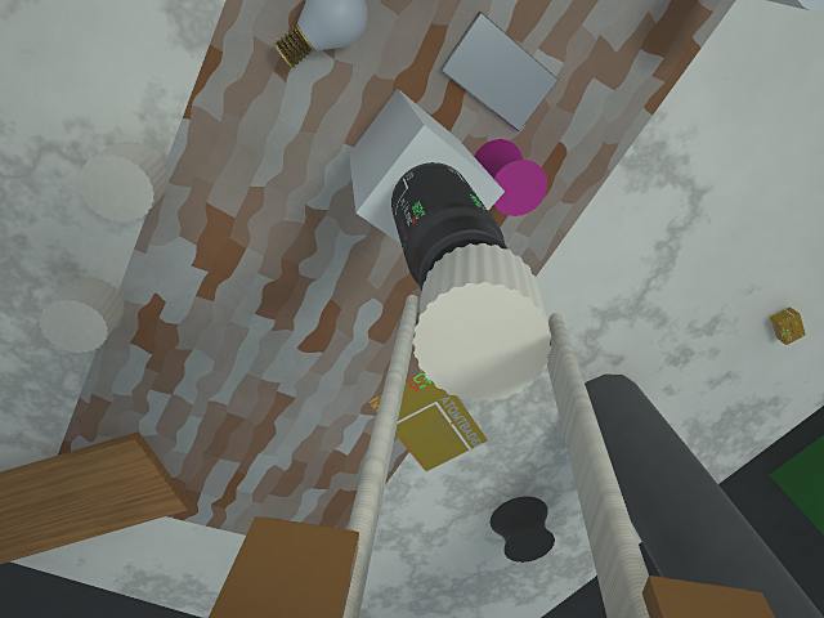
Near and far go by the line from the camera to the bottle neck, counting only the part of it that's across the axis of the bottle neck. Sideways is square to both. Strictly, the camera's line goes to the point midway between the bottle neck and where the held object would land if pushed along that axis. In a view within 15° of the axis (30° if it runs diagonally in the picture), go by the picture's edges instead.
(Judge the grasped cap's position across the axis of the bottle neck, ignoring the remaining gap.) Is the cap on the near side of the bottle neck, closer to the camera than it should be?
No
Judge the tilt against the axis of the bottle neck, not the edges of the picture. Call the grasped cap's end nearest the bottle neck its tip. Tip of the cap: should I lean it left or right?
Left.
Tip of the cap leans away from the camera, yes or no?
Yes
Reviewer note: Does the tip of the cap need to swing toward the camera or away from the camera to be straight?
The tip needs to swing 10° toward the camera.
